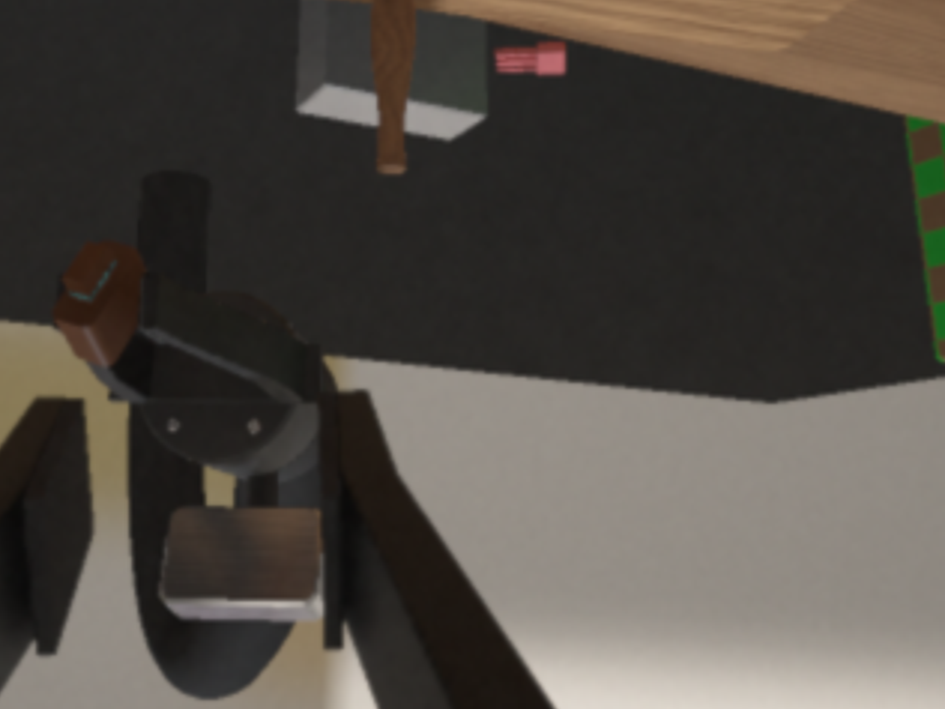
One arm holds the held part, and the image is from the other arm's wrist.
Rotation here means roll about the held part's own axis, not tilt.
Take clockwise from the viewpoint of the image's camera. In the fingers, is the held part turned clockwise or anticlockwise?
clockwise
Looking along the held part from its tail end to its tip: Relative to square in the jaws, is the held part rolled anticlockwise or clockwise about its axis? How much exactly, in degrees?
19° anticlockwise
